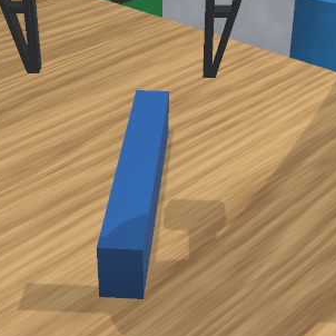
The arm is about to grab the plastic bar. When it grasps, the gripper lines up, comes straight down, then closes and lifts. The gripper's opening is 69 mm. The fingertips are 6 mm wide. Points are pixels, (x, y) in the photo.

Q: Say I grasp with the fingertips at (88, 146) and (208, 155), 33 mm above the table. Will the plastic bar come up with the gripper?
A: No
